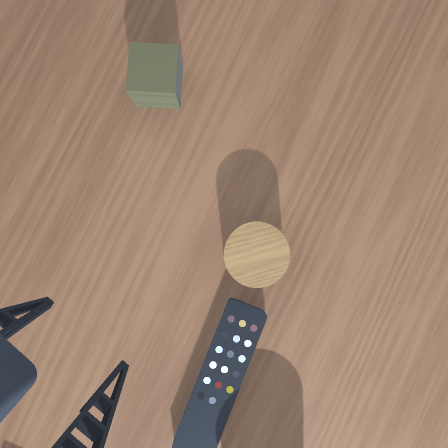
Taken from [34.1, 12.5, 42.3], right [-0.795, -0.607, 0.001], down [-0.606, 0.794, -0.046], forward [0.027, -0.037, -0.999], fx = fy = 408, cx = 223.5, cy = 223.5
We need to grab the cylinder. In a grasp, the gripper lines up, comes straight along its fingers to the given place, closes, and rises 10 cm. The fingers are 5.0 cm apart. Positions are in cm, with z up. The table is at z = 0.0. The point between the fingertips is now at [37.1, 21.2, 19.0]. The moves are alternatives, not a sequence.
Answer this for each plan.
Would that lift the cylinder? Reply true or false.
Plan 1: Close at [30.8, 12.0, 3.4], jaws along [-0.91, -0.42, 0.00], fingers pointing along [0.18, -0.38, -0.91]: false
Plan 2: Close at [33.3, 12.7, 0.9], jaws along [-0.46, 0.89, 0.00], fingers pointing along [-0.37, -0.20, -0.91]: false
